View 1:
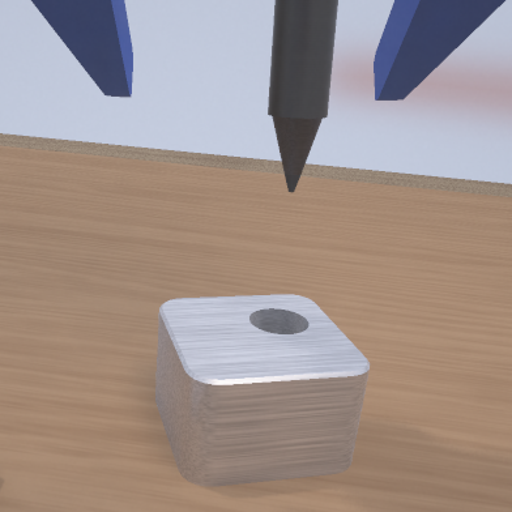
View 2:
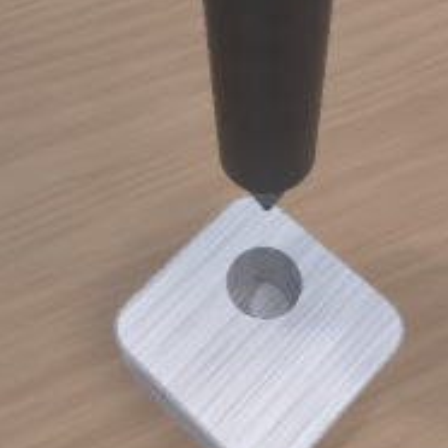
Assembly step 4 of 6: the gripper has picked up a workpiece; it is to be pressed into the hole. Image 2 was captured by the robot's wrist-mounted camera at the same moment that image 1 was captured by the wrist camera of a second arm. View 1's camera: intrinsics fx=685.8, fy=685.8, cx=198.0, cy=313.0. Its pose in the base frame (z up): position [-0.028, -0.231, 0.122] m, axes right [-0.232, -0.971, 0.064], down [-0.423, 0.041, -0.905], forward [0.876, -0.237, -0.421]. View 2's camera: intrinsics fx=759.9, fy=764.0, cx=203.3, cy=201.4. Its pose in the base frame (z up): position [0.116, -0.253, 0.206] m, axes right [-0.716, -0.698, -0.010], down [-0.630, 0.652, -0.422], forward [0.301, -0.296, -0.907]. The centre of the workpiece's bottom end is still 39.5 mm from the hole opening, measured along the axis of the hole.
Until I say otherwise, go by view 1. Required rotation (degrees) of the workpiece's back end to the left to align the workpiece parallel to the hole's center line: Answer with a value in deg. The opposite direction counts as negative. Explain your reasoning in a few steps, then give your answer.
Lower end at [291, 191]
30 mm back along its center line: [300, 80]
If it were straight, that would be at [305, 80]
The difference has a component of 4.9 px to the left
At about 3.79 px/mm, that's 4.9 / 3.79 = 1.3 mm
Its back end leans asin(1.3 / 30) = 2° that way, so its lower end points to the right
Final answer: -2

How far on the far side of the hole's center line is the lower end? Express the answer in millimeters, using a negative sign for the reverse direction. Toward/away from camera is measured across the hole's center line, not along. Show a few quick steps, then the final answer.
View 1: lower end at [291, 191], hole at [278, 321]
View 2: lower end at [267, 207], hole at [264, 282]
Let g be the gap along the axis, d the offset away from view 1's camera, and s the offset to the right in view 1
s ≈ -1.1 mm
In view 1 it looks 36.7 mm out along the axis: 0.91 g + 0.42 d = 36.7
In view 2 it looks 14.1 mm out along the axis: 0.33 g + 0.77 d + 0.55 s = 14.1
Solving: g = 39.3 mm, d = 2.3 mm
Final answer: 2.3

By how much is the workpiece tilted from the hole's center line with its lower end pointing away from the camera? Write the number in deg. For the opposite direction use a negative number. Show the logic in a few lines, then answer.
If it were straight, the workpiece would be seen about 76° from end-on
It's seen about 79° from end-on
Its back end leans 79 - 76 = 3° further from the camera, so its lower end points nearer to the camera
Final answer: -3
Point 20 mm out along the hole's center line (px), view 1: [286, 259]
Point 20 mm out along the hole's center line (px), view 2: [269, 251]
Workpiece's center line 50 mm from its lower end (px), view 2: [267, 39]
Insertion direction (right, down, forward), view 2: [0.01, 0.42, 0.91]
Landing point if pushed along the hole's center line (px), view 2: [256, 276]
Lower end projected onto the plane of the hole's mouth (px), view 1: [275, 317]
